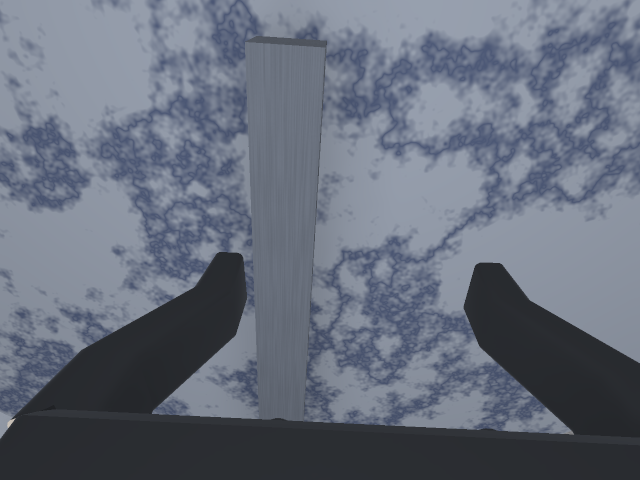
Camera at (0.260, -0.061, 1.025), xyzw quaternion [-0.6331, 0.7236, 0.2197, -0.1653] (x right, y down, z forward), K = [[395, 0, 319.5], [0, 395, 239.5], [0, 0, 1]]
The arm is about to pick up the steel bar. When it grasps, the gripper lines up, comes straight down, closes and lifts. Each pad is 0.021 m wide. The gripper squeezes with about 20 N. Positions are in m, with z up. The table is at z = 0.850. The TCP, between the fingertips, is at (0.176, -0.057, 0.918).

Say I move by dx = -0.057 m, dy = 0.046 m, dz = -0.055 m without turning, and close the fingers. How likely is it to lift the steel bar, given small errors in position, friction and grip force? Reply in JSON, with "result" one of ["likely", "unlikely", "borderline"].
{"result": "likely"}

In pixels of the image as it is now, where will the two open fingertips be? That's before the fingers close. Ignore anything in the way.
(209, 307) and (348, 313)

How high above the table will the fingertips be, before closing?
0.014 m

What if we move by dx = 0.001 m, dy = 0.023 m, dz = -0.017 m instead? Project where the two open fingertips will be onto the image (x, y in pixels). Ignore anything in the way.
(196, 254) and (394, 262)

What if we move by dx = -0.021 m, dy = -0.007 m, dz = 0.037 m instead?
(262, 411) and (527, 424)

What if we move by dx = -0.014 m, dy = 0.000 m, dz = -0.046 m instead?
(272, 240) and (438, 247)

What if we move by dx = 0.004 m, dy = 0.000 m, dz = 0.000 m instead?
(242, 269) and (469, 278)
